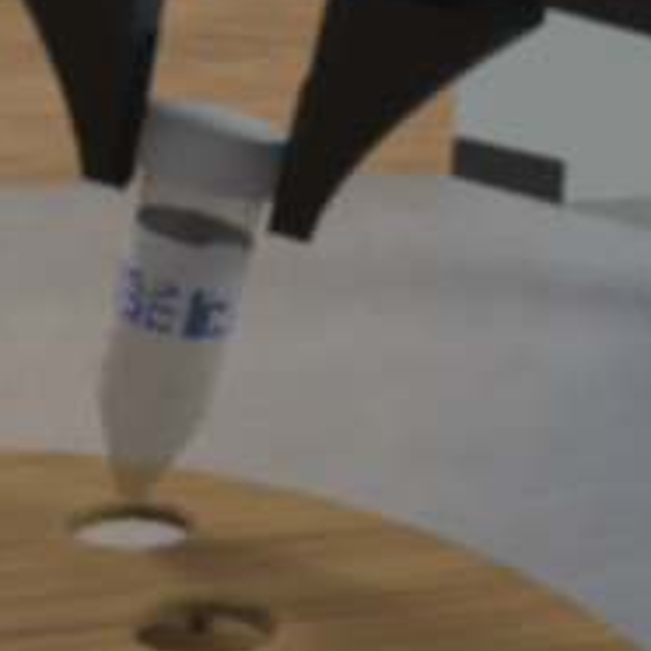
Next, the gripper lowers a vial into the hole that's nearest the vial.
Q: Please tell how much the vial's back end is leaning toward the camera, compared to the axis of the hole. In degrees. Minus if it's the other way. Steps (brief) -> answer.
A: If it were straight, the vial would be seen about 70° from end-on
It's seen about 67° from end-on
Its back end leans 70 - 67 = 3° toward the camera, so its tip points away from the camera
Final answer: 3

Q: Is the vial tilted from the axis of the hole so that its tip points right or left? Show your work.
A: Tip at (130, 493)
50 mm back along its center line: (201, 202)
If it were straight, that would be at (132, 189)
The difference has a component of 68.6 px right
At about 6.5 px/mm, that's 68.6 / 6.5 = 10.6 mm
Its back end leans asin(10.6 / 50) = 12° that way, so its tip points left
Final answer: Left
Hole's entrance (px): (131, 522)
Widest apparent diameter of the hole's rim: 120 px
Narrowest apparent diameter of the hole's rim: 43 px
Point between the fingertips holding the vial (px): (199, 205)
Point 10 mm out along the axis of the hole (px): (132, 466)
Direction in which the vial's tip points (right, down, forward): [-0.25, 0.90, 0.35]
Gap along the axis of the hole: 5.9 mm
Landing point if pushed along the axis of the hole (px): (129, 527)
